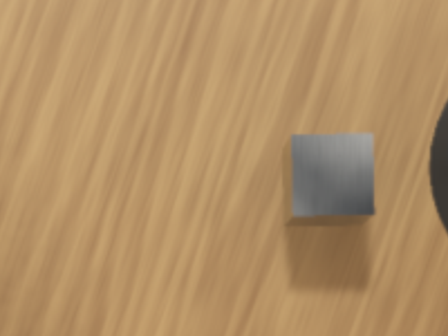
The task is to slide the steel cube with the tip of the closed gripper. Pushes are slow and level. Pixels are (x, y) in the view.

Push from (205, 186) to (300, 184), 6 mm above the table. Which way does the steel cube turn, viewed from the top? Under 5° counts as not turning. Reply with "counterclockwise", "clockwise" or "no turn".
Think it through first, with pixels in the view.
In the view, it goes mostly right.
The center of mass is at (327, 180). Projected to the push's height, it's at (324, 184).
The push's line passes through the center of mass.
Pushing right, through the center of mass, slides it with almost no turn.
Answer: no turn
